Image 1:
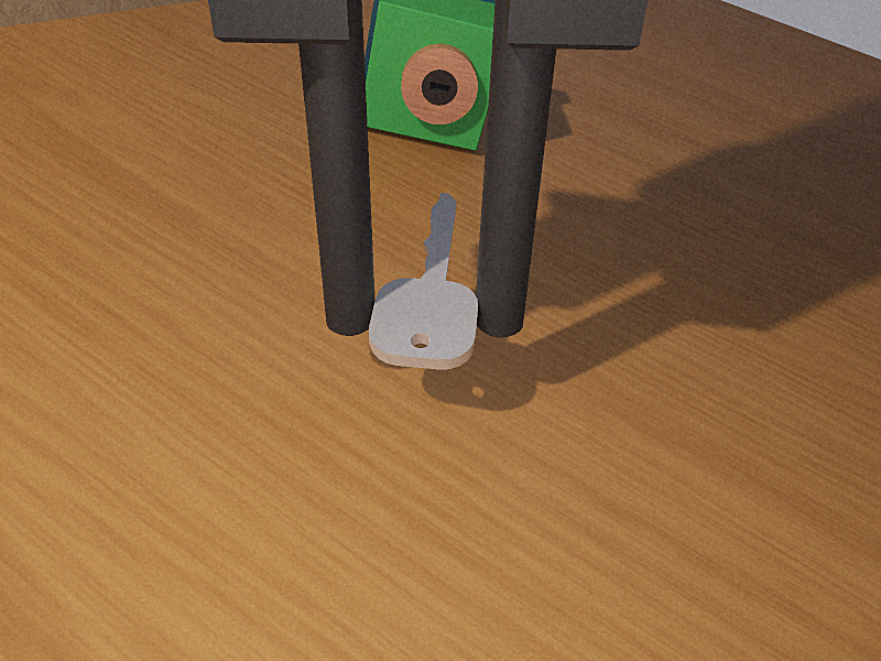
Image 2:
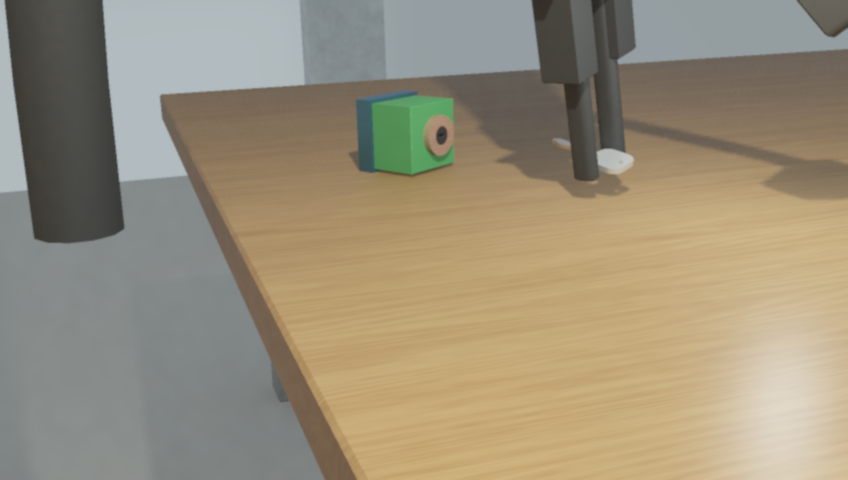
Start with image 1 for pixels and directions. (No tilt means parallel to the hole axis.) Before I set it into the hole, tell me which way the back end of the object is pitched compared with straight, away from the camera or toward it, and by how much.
Away from the camera by 9°

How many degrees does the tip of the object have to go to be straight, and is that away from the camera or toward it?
9°, away from the camera

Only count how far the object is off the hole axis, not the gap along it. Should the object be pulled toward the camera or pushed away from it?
pushed

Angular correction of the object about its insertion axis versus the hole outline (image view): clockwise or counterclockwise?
clockwise

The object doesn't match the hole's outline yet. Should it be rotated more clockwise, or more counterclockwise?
It should be rotated more clockwise.

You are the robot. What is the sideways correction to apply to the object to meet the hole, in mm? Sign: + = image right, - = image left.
-1.0 mm

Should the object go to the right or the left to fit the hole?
It should go to the left.

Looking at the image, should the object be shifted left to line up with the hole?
Yes

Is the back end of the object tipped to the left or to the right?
left

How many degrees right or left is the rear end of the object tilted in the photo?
7° left.

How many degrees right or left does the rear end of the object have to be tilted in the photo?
7° right.
